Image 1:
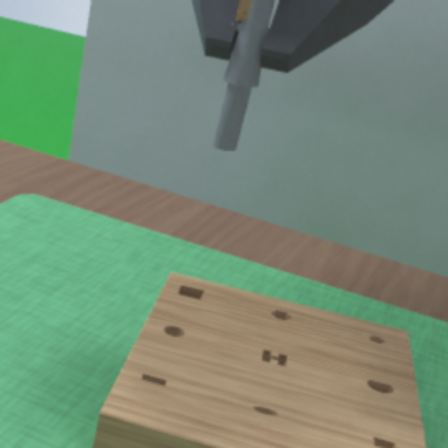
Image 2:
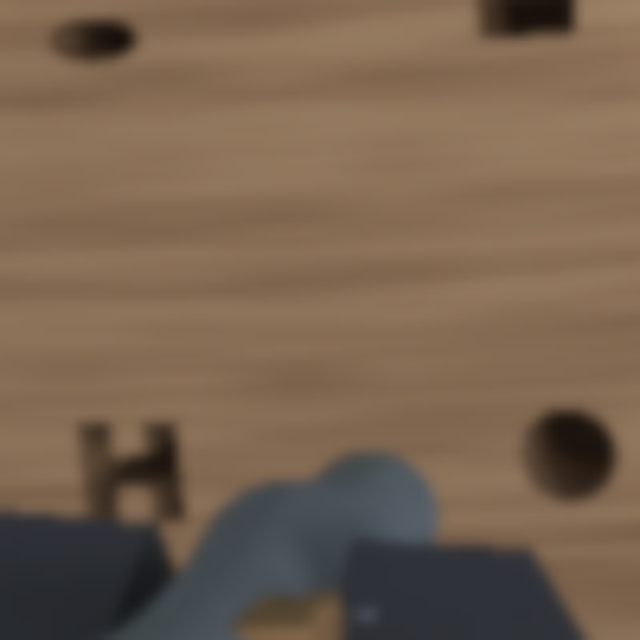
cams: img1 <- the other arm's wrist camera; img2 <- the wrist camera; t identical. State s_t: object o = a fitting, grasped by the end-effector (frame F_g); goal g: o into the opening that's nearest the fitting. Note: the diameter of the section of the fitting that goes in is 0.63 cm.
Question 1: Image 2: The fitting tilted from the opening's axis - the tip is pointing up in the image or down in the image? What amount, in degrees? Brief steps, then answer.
Tip at [374, 511]
20 mm back along its center line: [285, 602]
If it were straight, that would be at [284, 600]
The difference has a component of 1.9 px down in the image
At about 23.26 px/mm, that's 1.9 / 23.26 = 0.1 mm
Its rear end leans asin(0.1 / 20) = 0° that way
Final answer: 0°
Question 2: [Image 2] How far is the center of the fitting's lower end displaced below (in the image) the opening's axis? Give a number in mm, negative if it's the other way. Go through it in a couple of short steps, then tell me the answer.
Tip at [374, 511], opening at [568, 455]
Gap along the axis ≈ 61.5 mm
Pushed straight in, it lands at [531, 352]
Its miss has a component of 101.7 px up in the image
Scale that way ≈ 13.46 px/mm
Offset = 101.7 / 13.46 = 7.6 mm
Final answer: -7.6
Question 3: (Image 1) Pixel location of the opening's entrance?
[174, 331]
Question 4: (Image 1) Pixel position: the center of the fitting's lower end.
[224, 147]
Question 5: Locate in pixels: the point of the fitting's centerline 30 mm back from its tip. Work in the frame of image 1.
[254, 26]
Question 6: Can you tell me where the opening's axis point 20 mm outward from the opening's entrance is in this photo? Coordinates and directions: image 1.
[188, 275]
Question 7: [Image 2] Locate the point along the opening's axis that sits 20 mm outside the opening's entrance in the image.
[534, 506]
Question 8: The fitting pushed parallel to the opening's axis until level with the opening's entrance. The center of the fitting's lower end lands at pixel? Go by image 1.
[175, 343]
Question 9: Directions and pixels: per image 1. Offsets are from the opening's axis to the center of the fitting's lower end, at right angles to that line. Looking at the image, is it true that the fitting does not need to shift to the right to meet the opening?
Yes
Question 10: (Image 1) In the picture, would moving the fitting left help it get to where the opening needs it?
Yes
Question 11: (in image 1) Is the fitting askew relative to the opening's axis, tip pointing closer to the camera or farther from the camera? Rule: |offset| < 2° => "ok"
ok
